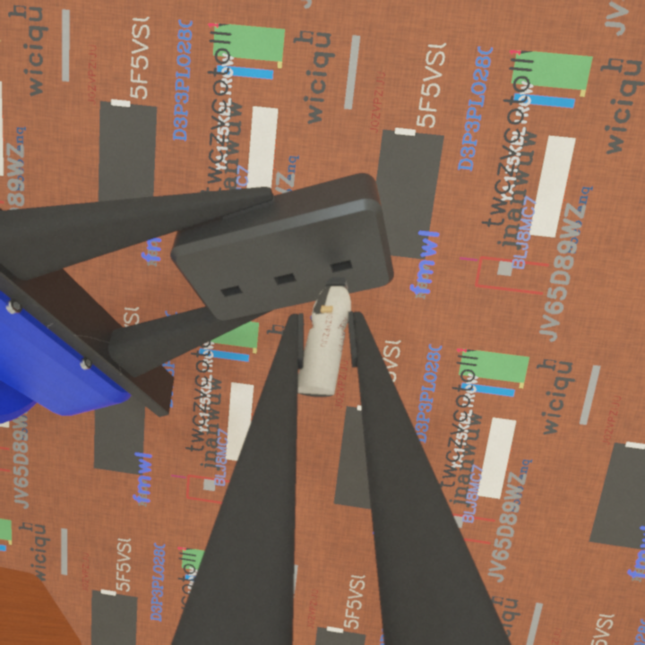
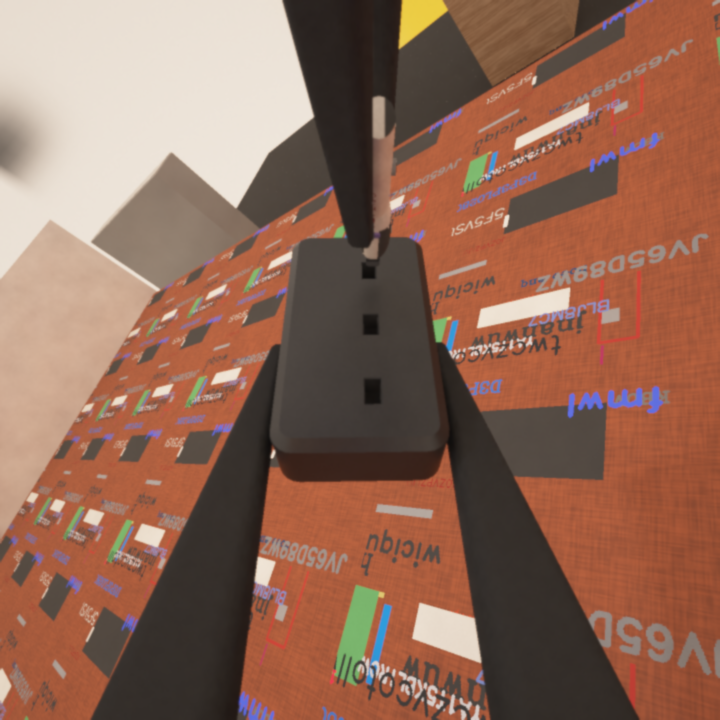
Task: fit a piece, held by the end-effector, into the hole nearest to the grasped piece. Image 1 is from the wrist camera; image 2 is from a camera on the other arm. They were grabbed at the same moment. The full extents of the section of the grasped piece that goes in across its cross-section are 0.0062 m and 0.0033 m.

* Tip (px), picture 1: [338, 279]
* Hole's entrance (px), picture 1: [341, 266]
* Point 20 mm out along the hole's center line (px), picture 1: [346, 312]
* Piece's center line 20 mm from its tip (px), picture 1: [327, 330]
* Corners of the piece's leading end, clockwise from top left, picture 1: [331, 277], [344, 277], [345, 281], [332, 282]
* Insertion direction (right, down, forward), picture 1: [-0.04, -0.77, 0.64]
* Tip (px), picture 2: [372, 259]
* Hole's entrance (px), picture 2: [368, 270]
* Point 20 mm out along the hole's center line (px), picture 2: [369, 202]
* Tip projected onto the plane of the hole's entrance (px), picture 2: [372, 274]
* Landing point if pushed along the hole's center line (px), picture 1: [337, 269]
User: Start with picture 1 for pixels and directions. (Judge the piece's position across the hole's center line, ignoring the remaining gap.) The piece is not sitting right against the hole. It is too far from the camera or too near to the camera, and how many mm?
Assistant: Too far from the camera, by 1.1 mm.
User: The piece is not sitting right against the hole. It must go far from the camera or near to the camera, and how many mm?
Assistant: Near to the camera, by 1.1 mm.
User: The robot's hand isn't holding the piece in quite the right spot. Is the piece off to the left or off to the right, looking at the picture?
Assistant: It's off to the left.
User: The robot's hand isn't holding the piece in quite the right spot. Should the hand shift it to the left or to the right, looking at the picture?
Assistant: It should shift it to the right.
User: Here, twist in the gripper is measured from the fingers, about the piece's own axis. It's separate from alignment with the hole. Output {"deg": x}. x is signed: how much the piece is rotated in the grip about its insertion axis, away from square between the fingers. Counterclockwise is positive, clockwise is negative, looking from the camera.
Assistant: {"deg": 12}
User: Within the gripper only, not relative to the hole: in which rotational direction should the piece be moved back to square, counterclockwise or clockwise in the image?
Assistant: Clockwise
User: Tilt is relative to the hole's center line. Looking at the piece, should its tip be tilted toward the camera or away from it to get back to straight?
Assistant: away
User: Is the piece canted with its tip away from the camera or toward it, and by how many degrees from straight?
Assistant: Tip toward the camera, 3°
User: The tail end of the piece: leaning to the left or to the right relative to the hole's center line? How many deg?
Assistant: 13 degrees left
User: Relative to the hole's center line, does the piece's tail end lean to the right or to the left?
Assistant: Left
